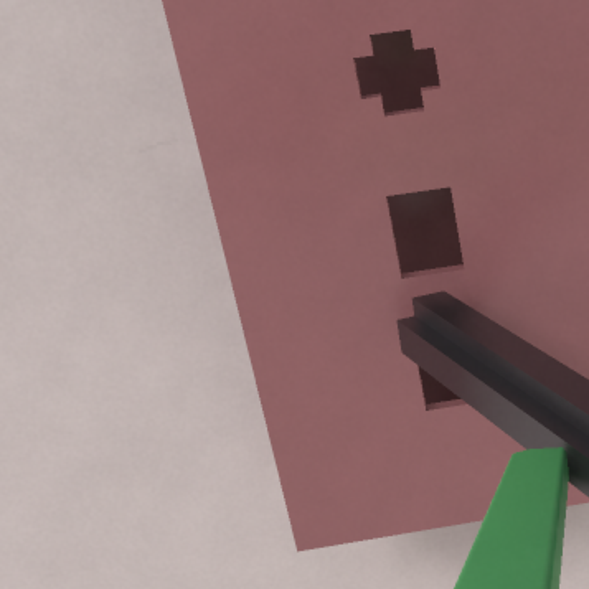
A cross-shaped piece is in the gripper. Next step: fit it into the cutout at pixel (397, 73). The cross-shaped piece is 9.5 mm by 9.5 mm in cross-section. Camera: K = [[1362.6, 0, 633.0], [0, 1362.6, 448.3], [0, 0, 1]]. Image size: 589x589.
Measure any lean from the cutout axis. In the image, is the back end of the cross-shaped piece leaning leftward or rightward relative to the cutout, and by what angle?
Rightward, 19.1°

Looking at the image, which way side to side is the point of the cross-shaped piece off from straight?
Left

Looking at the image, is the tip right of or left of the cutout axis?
right

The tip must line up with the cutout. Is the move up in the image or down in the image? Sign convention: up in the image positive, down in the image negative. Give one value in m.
0.0328

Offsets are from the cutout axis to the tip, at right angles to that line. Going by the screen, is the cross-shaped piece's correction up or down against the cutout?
The correction is up on the screen.

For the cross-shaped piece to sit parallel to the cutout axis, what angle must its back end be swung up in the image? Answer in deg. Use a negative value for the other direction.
-3.5

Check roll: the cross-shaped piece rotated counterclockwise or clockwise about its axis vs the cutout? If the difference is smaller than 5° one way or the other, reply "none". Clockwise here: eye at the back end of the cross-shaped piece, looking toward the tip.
none
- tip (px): (432,328)
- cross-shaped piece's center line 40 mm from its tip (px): (561,417)
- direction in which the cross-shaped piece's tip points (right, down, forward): [-0.47, -0.31, 0.82]

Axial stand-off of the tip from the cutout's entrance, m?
Hard to tell when looking along the axis: roughly 0.0000 to 0.0180 m. A look from the side would settle it.
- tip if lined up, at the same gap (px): (397,77)
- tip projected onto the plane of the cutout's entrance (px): (432,320)
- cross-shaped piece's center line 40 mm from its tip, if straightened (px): (442,454)
